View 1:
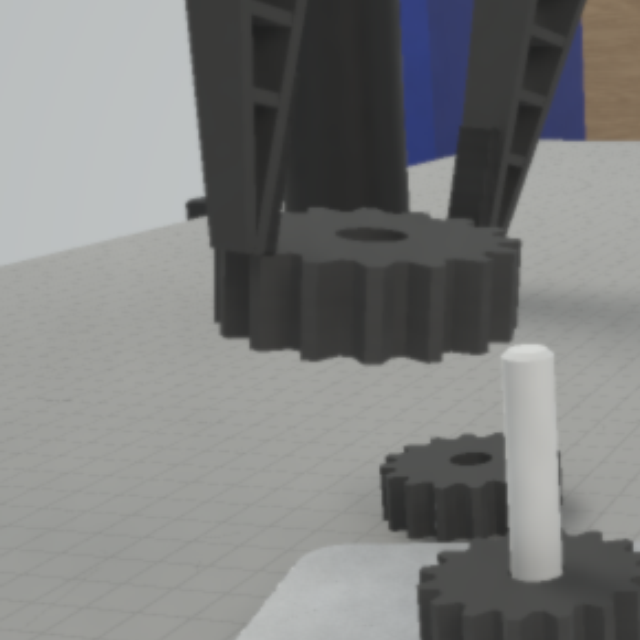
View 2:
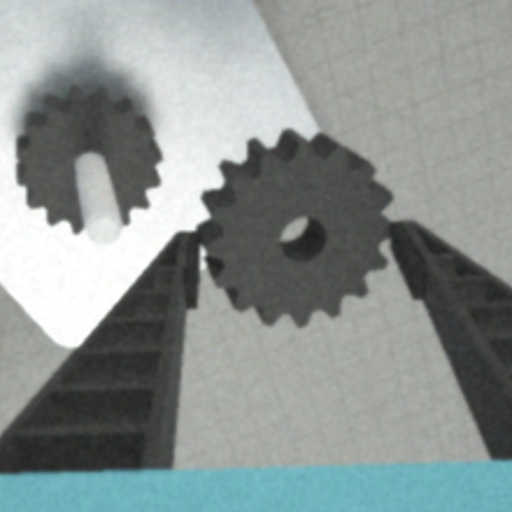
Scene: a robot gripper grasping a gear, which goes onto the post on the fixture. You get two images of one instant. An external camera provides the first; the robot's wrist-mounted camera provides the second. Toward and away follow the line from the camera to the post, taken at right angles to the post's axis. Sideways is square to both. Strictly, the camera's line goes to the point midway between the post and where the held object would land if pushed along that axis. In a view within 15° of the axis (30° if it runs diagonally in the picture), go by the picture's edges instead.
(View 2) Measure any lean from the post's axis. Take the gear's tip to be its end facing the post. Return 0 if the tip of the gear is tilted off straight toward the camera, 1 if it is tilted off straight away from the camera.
1
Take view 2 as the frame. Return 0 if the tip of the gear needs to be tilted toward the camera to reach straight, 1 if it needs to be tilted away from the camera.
0
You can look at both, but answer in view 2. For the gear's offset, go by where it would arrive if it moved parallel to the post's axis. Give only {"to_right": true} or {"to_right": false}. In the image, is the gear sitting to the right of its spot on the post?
{"to_right": true}
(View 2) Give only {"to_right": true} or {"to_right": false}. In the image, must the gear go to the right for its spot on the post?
{"to_right": false}
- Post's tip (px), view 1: (527, 348)
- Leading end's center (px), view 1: (369, 324)
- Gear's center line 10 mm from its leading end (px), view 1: (371, 256)
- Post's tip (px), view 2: (104, 230)
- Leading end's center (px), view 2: (286, 220)
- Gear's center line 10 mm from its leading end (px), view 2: (299, 235)
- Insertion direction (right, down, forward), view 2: [-0.21, -0.48, 0.85]
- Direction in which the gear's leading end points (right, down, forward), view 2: [-0.18, -0.40, 0.90]
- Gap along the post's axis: 12.9 mm
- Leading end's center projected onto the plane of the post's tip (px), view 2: (270, 198)
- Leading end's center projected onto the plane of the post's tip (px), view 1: (375, 409)
